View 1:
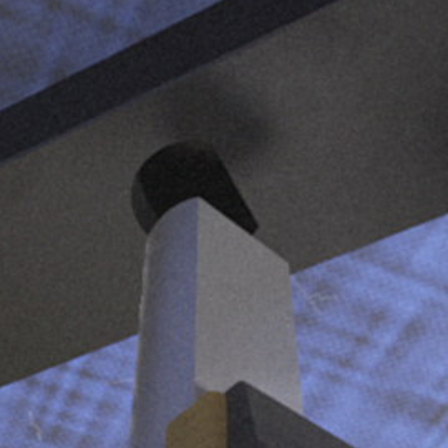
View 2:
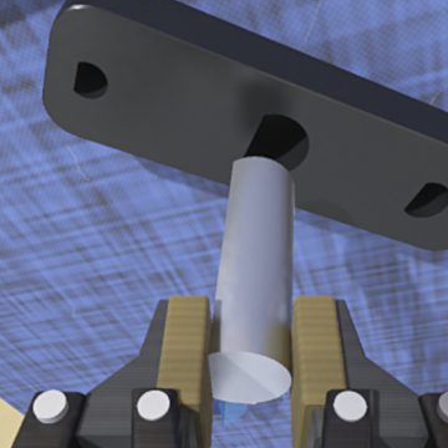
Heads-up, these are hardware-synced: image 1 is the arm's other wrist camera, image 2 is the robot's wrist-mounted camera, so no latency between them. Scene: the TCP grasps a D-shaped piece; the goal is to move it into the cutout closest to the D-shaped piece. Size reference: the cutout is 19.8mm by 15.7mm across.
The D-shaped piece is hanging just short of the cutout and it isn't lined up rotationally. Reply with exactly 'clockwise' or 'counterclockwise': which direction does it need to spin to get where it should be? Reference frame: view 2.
clockwise
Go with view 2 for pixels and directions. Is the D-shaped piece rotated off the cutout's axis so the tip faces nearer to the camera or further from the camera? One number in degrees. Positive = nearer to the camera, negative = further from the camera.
0
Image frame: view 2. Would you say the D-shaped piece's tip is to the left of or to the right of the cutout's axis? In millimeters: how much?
4 mm left
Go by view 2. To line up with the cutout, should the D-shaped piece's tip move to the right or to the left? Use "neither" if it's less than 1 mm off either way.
right
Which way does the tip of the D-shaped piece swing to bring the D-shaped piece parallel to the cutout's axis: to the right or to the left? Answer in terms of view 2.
left
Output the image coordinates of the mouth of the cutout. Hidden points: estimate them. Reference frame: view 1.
x=199, y=200
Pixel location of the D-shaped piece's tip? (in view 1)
x=217, y=257
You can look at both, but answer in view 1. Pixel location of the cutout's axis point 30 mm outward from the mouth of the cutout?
x=191, y=335
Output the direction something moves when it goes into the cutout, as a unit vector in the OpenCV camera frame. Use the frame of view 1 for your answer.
[0.03, -0.68, 0.73]
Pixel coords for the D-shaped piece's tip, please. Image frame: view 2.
x=256, y=187
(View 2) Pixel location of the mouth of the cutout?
x=272, y=146
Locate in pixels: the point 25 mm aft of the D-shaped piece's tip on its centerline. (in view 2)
x=249, y=264
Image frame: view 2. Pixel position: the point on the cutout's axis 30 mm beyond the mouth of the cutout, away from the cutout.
x=272, y=224
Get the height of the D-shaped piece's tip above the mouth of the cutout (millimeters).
18
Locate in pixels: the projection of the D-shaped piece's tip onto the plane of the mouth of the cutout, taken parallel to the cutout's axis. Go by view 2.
x=257, y=144
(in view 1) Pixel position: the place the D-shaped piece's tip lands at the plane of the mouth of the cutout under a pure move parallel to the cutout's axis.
x=219, y=183
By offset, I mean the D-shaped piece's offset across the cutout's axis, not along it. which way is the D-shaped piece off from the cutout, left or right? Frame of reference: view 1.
right
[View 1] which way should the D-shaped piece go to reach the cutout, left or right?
left
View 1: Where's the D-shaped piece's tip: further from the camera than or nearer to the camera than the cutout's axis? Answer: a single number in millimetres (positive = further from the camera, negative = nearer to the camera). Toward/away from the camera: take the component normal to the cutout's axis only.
-3
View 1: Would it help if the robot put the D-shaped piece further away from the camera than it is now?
Yes
